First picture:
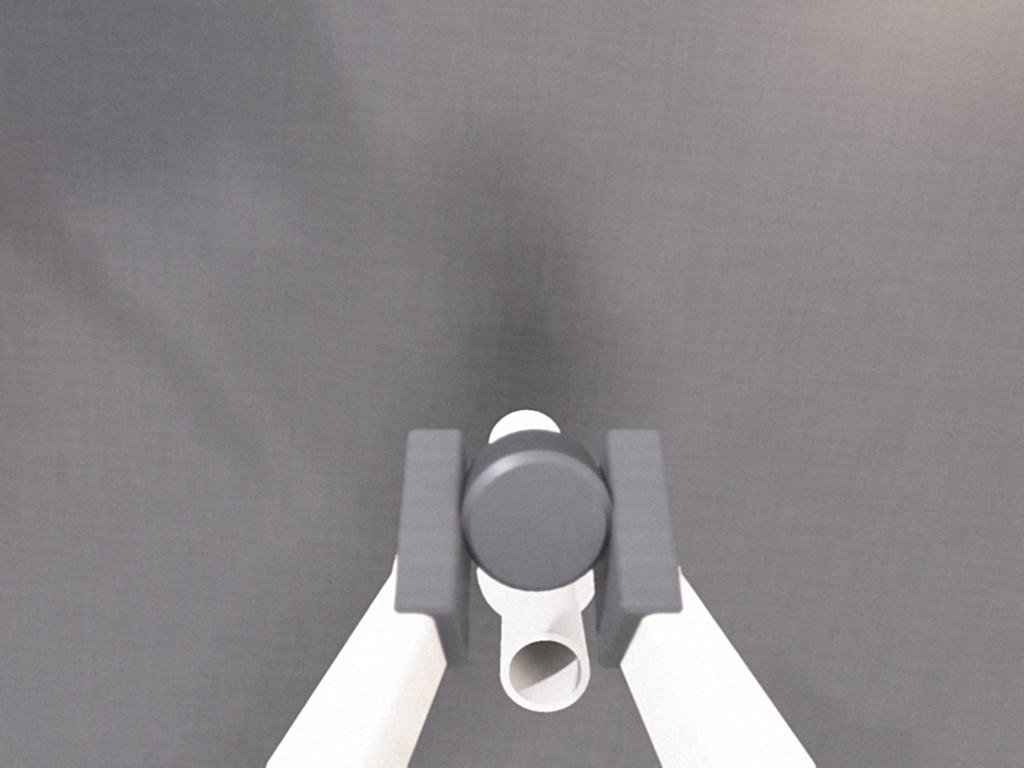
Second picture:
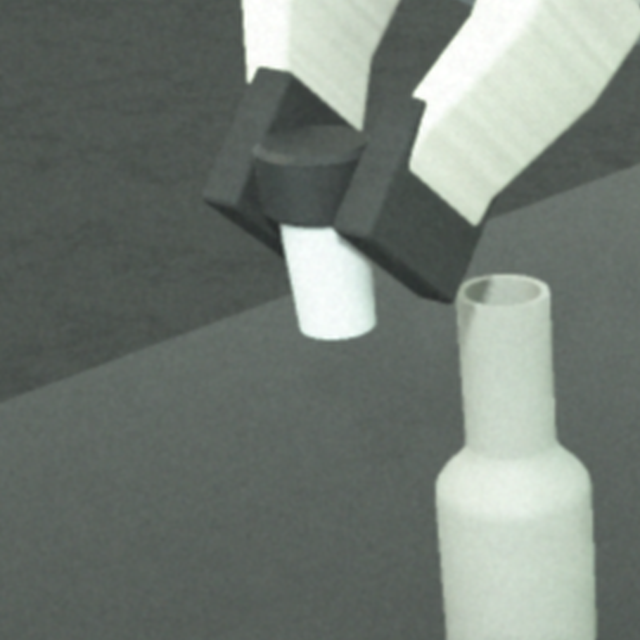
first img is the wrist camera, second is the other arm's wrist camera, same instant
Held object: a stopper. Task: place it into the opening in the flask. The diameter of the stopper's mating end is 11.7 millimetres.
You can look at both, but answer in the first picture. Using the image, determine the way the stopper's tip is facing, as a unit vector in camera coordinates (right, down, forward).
[-0.03, -0.24, 0.97]

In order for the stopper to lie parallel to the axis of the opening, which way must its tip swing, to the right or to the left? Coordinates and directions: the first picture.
right

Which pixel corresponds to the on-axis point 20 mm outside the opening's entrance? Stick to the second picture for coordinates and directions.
(495, 173)

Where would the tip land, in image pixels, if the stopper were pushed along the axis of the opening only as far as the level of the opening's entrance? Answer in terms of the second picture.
(344, 389)

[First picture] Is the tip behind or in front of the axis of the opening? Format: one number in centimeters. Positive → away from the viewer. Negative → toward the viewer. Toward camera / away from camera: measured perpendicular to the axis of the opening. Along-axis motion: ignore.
-4.34

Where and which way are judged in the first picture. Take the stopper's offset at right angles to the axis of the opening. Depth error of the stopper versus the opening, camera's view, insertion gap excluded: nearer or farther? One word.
nearer

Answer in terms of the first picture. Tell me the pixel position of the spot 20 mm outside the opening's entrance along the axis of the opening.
(550, 759)

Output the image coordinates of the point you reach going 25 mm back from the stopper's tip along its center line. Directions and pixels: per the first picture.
(536, 519)

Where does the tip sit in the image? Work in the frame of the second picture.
(338, 324)

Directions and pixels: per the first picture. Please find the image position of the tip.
(526, 446)

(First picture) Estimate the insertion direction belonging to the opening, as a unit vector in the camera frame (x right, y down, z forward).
[0.00, -0.24, 0.97]

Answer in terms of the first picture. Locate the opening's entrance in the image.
(545, 672)

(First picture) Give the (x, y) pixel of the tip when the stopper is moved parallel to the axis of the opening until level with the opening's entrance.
(525, 425)

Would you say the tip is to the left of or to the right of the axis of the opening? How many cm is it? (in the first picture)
left, 0.08 cm

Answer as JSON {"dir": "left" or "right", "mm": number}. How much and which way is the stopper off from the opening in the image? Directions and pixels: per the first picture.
{"dir": "left", "mm": 0.8}

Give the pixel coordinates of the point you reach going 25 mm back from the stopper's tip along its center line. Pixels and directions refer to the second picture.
(316, 154)

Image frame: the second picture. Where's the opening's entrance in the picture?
(502, 291)
